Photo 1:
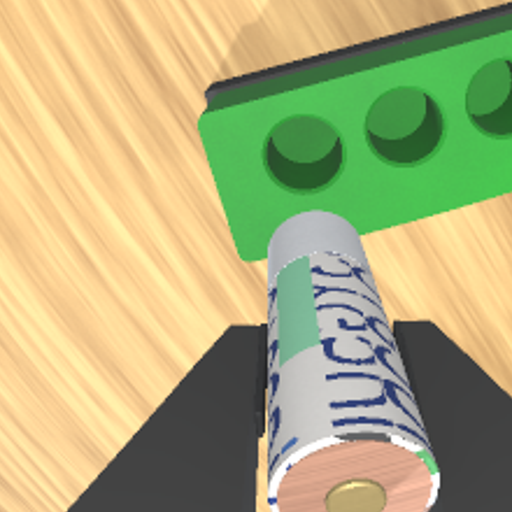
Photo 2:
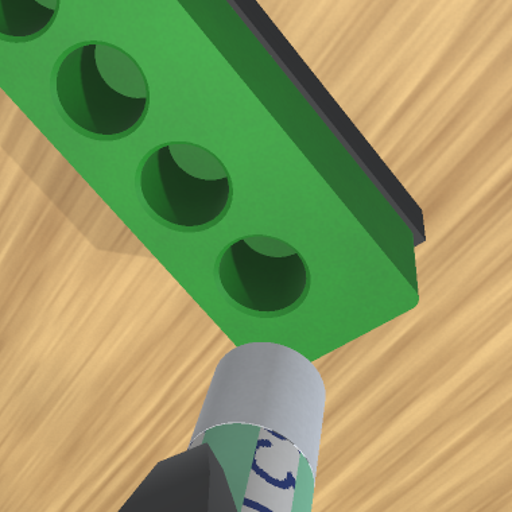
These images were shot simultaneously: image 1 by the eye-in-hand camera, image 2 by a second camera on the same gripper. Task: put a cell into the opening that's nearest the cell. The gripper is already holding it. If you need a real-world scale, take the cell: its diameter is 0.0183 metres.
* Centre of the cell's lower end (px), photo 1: (315, 254)
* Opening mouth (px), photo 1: (304, 154)
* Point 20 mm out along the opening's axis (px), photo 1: (304, 180)
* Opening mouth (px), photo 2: (261, 277)
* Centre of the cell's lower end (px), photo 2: (268, 388)
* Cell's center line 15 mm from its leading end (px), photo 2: (253, 453)
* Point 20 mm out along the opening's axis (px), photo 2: (247, 332)
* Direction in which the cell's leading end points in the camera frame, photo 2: [0.23, -0.38, 0.89]
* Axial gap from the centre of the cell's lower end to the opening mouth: 41 mm
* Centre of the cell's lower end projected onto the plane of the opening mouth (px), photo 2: (293, 259)
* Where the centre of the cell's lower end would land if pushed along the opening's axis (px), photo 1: (312, 186)

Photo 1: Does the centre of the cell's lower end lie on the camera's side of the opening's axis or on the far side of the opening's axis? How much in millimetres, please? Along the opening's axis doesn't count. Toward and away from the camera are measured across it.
8 mm to the far side

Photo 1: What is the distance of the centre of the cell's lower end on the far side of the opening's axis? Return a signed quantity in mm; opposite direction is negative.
8

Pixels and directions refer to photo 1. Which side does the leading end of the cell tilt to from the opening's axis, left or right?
Left

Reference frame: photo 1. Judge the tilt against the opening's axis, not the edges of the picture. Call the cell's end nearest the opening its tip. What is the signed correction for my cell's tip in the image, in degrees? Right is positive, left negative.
3°

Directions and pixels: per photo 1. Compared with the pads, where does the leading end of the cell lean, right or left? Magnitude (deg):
3 deg left
